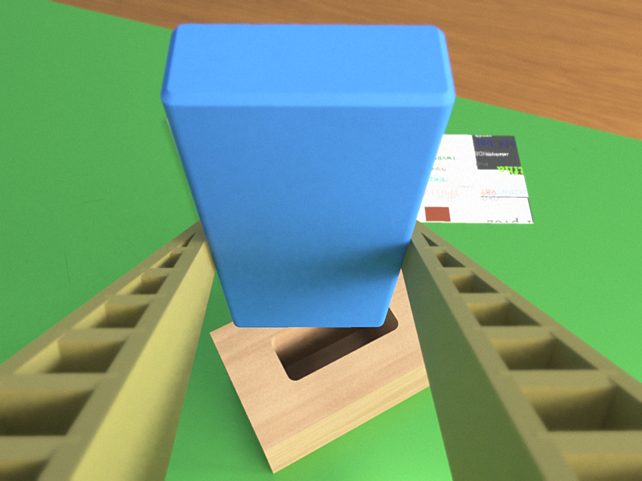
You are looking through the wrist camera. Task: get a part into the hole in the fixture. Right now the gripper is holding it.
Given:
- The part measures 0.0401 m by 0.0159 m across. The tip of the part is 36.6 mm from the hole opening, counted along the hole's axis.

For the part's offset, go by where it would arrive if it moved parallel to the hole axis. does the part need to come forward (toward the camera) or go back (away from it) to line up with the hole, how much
back, 5.2 mm

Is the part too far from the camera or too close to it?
Too close to the camera, by 5.2 mm.

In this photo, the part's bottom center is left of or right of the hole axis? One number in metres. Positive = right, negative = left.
-0.0085

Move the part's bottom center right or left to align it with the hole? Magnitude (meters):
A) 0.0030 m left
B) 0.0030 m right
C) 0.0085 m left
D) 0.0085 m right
D

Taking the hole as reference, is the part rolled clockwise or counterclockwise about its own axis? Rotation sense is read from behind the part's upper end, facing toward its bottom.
Clockwise

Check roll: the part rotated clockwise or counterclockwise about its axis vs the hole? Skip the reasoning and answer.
Clockwise

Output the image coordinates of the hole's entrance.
[335, 332]

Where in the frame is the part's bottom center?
[308, 301]

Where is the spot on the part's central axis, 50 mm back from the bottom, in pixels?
[308, 198]

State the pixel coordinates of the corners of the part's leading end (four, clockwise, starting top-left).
[240, 279], [376, 278], [379, 324], [237, 324]

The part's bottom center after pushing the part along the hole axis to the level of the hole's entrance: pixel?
[308, 345]
